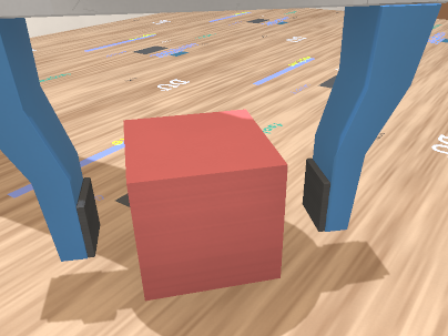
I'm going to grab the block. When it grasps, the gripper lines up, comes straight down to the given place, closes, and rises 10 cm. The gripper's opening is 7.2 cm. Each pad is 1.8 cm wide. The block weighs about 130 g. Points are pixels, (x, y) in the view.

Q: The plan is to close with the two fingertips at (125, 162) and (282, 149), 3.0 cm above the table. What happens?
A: It's held firmly, and lifts cleanly.
